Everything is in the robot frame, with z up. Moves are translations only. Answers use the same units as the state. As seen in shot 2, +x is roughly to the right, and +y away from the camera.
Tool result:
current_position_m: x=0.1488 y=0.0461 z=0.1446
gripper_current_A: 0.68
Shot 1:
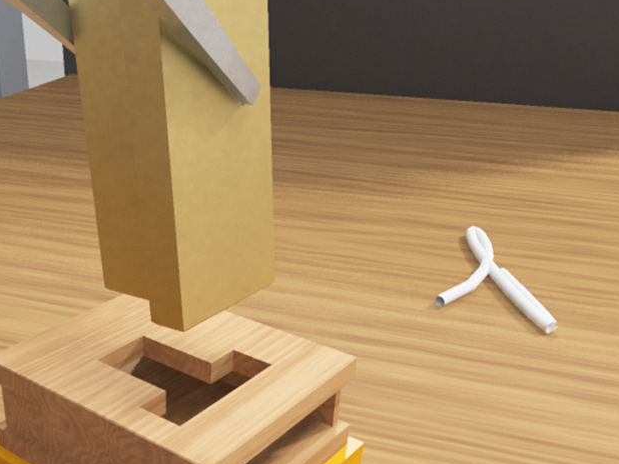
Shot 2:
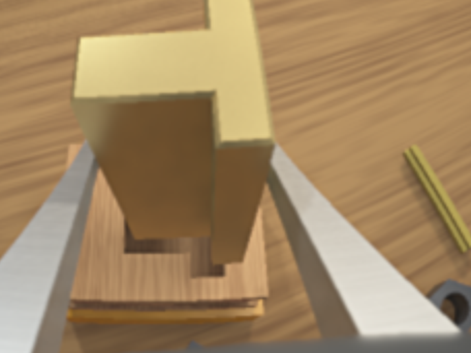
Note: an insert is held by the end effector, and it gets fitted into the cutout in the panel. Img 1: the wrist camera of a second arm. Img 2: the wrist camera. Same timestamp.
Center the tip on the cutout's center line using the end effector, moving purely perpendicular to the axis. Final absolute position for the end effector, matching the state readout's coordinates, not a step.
x=0.1442 y=0.0489 z=0.1446
